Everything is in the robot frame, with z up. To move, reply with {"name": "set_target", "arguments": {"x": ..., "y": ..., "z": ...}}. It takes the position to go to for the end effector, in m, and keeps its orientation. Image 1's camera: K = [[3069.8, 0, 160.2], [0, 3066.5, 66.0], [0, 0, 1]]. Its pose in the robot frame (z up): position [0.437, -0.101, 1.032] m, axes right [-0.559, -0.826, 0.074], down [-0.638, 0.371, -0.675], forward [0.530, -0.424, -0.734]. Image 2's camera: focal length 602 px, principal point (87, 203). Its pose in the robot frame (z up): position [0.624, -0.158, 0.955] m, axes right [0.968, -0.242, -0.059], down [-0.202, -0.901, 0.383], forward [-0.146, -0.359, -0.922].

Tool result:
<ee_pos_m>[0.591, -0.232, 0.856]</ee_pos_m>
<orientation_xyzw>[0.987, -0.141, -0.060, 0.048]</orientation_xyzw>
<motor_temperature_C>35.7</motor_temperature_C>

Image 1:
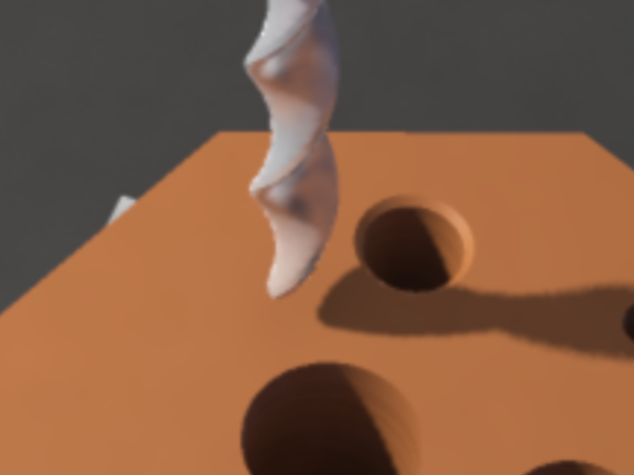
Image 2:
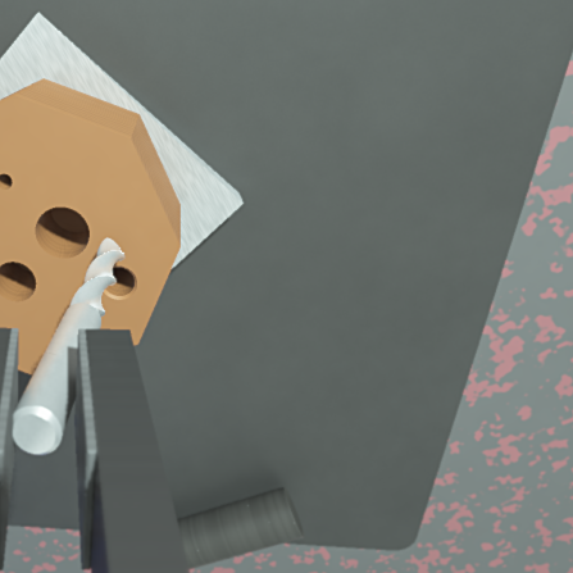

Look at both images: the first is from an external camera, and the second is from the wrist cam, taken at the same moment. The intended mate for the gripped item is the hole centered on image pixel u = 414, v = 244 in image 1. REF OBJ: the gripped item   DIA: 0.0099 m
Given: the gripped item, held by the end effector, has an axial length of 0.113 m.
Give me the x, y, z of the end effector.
[0.591, -0.232, 0.856]
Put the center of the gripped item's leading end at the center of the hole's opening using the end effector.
{"name": "set_target", "arguments": {"x": 0.589, "y": -0.248, "z": 0.852}}
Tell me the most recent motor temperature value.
35.7 C
